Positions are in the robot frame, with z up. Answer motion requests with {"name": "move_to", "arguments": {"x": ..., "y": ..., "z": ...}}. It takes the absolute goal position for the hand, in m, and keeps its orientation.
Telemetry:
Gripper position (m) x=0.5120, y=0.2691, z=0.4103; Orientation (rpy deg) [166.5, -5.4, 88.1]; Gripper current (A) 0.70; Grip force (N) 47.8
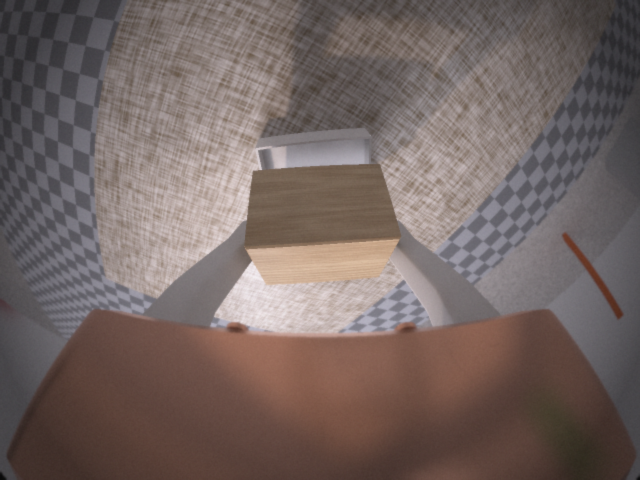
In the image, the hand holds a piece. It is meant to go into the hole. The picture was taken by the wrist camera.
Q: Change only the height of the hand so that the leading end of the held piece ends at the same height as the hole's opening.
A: {"name": "move_to", "arguments": {"x": 0.5120, "y": 0.2691, "z": 0.3918}}
